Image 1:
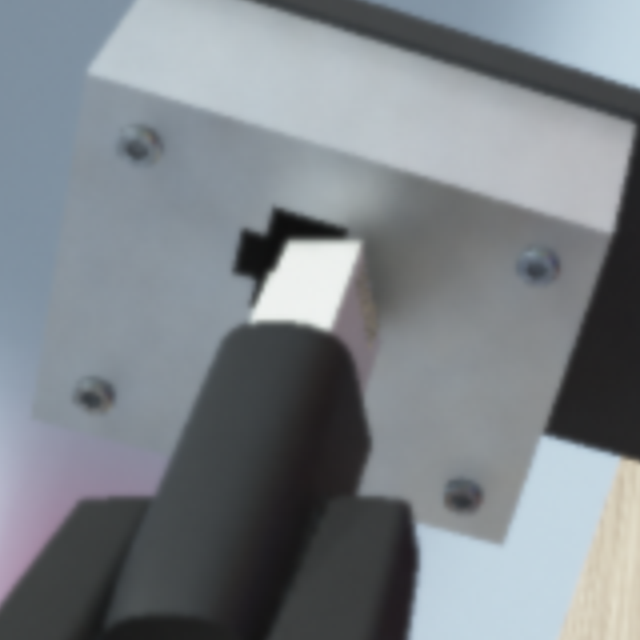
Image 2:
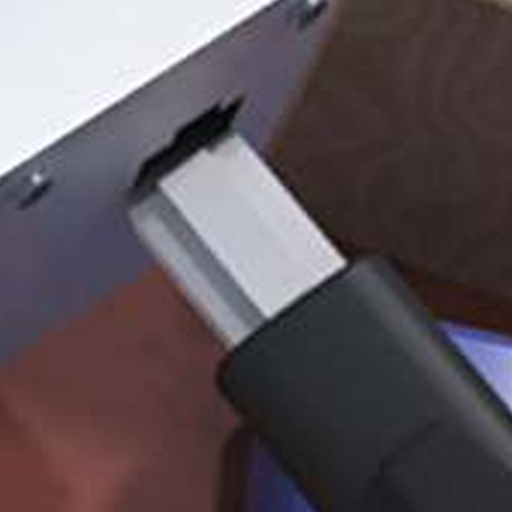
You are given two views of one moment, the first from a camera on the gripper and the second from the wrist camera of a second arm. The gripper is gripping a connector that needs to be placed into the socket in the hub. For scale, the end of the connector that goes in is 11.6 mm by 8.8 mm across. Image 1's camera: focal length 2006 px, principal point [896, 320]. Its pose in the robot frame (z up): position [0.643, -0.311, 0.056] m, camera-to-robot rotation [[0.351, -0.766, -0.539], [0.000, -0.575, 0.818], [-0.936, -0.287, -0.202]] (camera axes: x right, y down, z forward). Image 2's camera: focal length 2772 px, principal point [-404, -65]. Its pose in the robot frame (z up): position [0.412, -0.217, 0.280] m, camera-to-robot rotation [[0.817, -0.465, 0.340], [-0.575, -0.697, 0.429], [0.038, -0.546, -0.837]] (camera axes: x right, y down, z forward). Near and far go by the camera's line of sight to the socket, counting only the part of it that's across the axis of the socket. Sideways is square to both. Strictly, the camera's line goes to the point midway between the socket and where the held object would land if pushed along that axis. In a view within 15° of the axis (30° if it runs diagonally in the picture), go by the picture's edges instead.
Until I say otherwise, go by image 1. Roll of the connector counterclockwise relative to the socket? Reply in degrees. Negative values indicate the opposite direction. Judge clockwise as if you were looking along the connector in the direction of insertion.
21

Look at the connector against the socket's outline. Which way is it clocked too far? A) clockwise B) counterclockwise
B

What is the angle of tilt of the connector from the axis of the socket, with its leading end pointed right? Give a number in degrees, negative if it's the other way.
-1

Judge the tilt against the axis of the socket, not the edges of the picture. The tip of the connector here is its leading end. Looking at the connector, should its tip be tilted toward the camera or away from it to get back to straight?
away

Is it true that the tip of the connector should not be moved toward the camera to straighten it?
Yes

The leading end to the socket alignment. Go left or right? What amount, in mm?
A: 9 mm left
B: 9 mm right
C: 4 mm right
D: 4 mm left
D

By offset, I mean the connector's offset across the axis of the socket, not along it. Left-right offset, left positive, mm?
-4 mm

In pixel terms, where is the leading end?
[336, 291]

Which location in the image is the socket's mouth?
[298, 268]

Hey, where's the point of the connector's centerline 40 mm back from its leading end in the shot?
[219, 606]

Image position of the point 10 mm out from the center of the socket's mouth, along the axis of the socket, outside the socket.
[270, 330]

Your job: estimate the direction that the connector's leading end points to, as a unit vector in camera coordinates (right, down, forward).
[0.01, -0.62, 0.79]

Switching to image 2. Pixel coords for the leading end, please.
[184, 181]

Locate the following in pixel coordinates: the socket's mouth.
[185, 146]

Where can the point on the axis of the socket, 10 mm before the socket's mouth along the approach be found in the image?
[264, 232]

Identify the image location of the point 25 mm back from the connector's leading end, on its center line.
[371, 411]

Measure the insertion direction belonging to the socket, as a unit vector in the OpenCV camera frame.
[-0.57, -0.70, 0.43]

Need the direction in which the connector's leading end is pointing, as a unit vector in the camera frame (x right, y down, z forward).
[-0.53, -0.73, 0.43]

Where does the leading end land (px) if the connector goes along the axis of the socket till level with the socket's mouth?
[173, 170]

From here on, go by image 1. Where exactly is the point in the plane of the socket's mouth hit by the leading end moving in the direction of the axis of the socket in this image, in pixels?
[339, 283]

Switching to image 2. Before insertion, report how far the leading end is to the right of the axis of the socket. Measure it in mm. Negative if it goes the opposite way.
-2

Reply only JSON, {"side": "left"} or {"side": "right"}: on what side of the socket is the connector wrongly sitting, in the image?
{"side": "left"}

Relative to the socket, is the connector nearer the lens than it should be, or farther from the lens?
Farther
